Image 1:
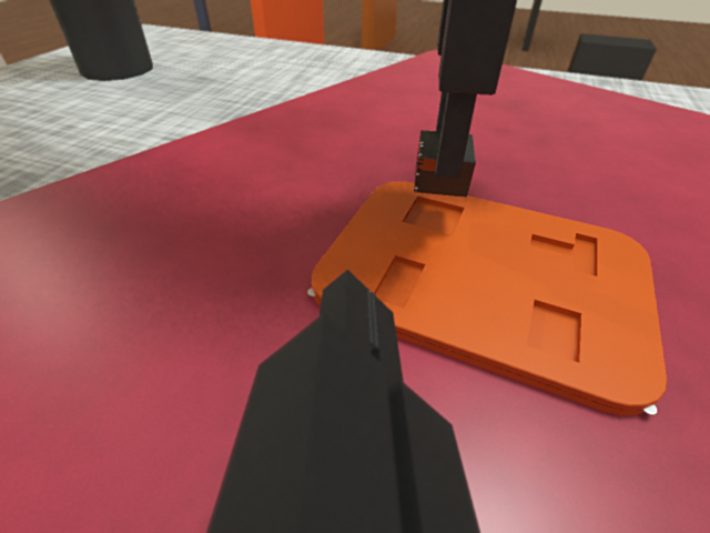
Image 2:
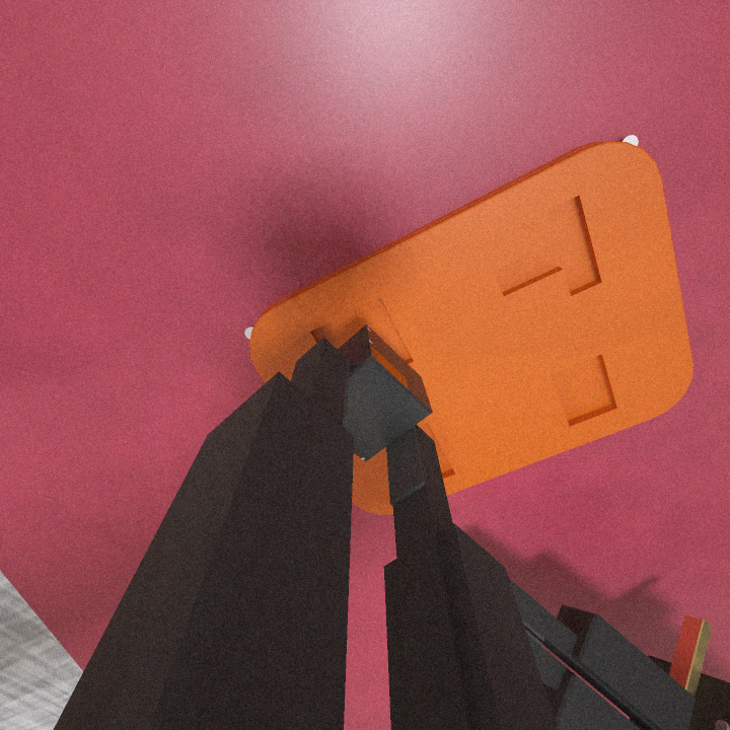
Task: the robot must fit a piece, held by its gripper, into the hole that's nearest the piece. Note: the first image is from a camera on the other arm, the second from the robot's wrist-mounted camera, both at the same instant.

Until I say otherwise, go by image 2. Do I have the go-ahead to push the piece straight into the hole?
Not yet. Swing the piece's back end 3° to the left and 2° toward the viewer, pivoting on its leading end. Turn it 16° clockwise, as seen from its back end. Then slide it straight in.
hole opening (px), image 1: (433, 214)
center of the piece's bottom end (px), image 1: (439, 180)
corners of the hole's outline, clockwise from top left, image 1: (417, 195), (464, 207), (452, 235), (401, 221)
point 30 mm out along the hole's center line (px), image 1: (442, 165)
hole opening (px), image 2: (363, 346)
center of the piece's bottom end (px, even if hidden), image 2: (363, 375)
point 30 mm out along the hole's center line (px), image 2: (364, 390)
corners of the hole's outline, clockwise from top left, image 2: (310, 331), (380, 297), (413, 361), (347, 391)
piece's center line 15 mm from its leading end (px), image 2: (367, 402)
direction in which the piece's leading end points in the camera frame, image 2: [-0.06, -0.50, 0.86]
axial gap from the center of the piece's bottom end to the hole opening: 21.0 mm
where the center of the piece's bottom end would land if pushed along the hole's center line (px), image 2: (362, 346)
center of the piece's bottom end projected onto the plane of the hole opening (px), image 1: (433, 214)
